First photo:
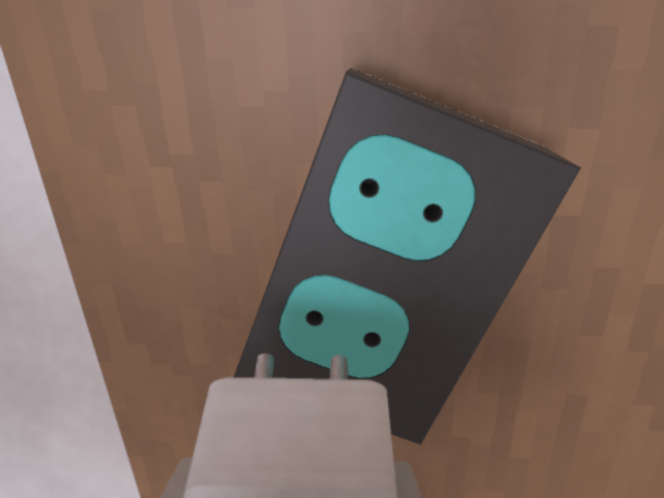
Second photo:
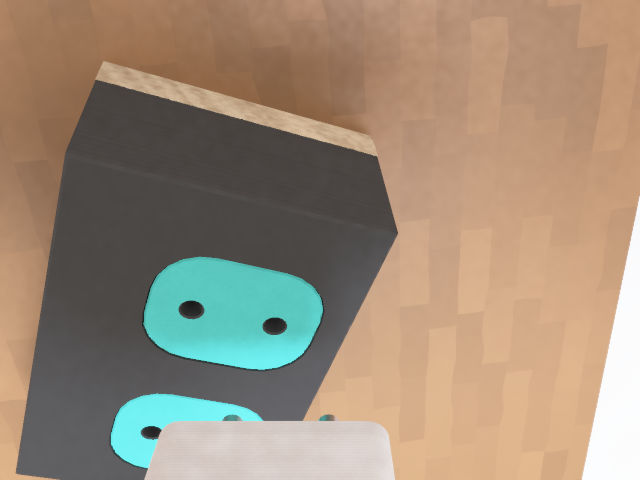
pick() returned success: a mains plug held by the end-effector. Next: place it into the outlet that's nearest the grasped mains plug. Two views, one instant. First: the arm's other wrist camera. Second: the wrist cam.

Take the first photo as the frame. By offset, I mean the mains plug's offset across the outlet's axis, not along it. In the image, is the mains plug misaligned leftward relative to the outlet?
Yes
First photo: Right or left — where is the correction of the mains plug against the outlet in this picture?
Right
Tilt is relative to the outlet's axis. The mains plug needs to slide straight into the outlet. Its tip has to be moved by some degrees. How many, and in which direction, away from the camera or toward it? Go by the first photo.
15 degrees, away from the camera.
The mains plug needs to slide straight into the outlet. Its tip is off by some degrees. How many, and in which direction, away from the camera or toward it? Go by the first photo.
15 degrees, toward the camera.
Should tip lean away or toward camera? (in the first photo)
away
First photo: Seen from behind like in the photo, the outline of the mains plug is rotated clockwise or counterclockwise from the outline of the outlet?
counterclockwise
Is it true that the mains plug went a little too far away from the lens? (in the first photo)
No
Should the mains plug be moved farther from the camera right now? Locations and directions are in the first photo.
Yes
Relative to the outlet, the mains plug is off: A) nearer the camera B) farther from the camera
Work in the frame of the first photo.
A
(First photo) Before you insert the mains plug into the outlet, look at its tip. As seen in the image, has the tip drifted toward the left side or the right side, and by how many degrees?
The left side, 6 degrees
